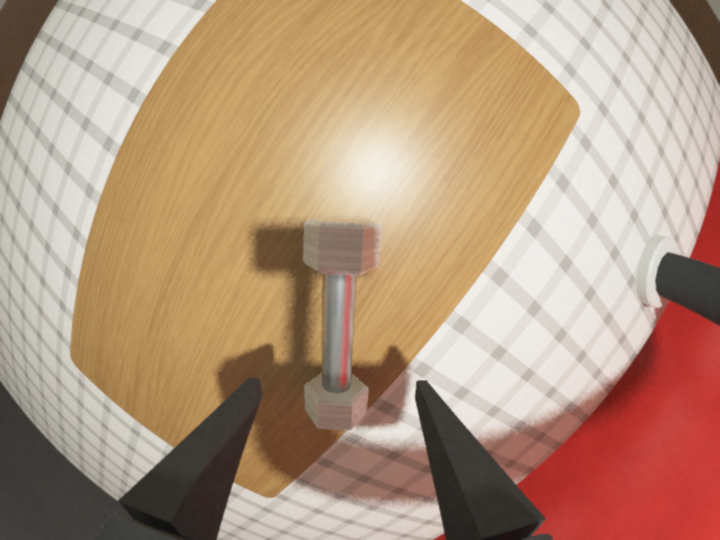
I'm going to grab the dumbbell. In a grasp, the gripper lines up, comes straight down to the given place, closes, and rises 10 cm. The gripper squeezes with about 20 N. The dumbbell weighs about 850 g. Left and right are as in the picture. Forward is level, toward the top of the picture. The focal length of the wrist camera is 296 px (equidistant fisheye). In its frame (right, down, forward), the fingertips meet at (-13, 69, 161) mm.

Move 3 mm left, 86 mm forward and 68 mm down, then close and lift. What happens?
It swings in the fingers, since they grip too far from its center of mass.
